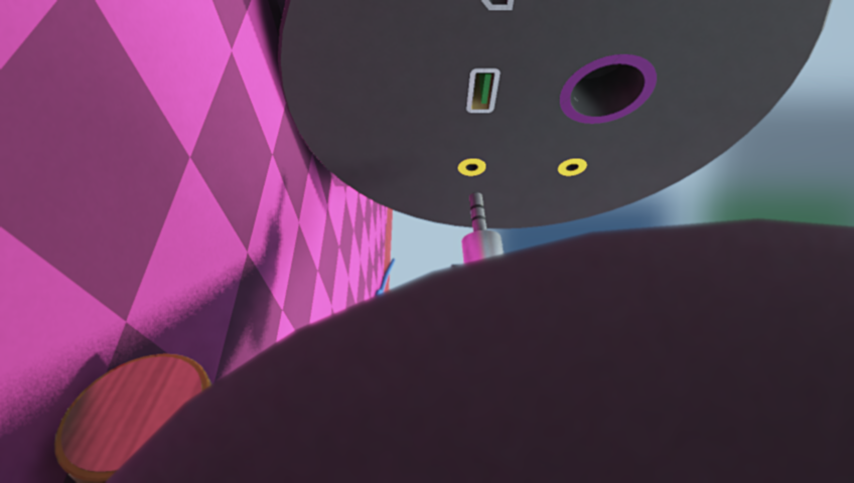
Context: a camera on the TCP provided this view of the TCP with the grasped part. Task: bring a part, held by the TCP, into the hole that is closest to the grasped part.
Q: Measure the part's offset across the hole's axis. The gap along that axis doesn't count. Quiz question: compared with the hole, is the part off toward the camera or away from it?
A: Toward it
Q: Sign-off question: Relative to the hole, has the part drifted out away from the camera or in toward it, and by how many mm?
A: In toward the camera, 9.3 mm
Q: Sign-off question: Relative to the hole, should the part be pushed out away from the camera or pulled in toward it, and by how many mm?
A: Out away from the camera, 9.3 mm
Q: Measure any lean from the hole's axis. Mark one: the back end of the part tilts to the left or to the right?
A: right
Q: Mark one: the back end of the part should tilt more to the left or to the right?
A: left
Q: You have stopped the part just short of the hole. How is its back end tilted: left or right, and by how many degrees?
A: Right, 3.2°
